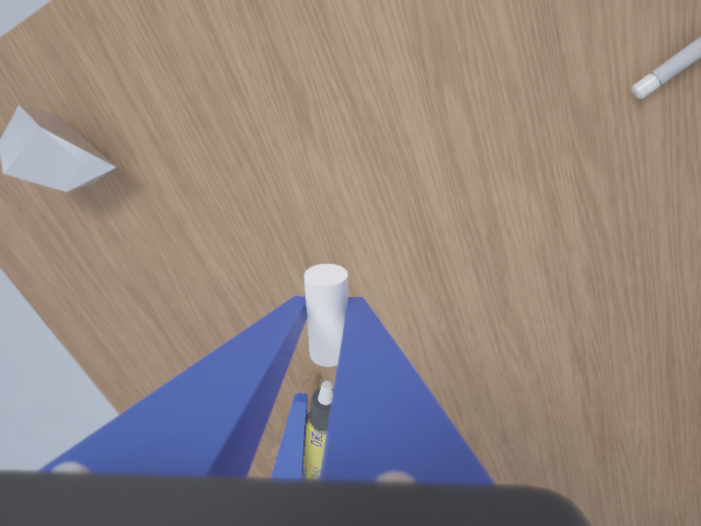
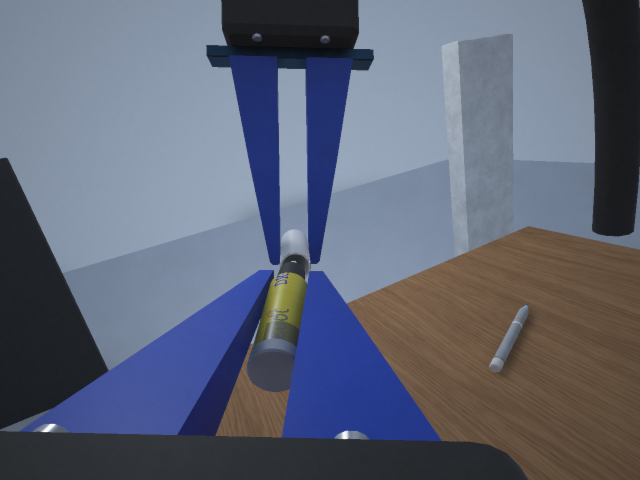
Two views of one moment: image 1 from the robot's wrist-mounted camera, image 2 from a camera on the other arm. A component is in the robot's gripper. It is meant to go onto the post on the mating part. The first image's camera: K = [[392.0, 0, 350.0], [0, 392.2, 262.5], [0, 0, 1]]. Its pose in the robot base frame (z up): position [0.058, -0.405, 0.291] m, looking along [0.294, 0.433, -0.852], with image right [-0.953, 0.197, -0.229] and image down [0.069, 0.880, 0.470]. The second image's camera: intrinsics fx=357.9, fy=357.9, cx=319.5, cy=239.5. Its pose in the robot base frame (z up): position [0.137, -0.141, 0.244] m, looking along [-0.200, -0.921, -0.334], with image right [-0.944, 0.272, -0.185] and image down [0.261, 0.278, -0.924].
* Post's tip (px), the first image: (326, 384)
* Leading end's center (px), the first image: (329, 353)
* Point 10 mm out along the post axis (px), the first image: (328, 367)
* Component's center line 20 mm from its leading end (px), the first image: (327, 313)
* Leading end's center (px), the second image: (295, 267)
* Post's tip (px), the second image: (293, 264)
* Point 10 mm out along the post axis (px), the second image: (295, 255)
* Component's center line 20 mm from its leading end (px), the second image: (294, 252)
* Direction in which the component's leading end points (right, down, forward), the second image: [0.08, 0.33, -0.94]
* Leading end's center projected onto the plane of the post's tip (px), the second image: (293, 277)
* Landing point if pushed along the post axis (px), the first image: (327, 371)
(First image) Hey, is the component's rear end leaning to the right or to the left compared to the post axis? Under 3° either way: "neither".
Left
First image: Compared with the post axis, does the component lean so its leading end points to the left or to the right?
Right
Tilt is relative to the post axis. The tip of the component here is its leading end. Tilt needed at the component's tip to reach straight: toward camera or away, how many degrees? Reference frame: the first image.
Away, 4°
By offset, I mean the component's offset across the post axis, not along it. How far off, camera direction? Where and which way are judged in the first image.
6.9 mm too far from the camera.
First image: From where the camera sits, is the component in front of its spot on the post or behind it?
behind
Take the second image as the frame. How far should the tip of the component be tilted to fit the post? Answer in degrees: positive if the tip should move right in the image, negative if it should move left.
-5°
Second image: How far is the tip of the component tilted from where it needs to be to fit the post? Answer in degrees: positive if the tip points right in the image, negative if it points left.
+5°
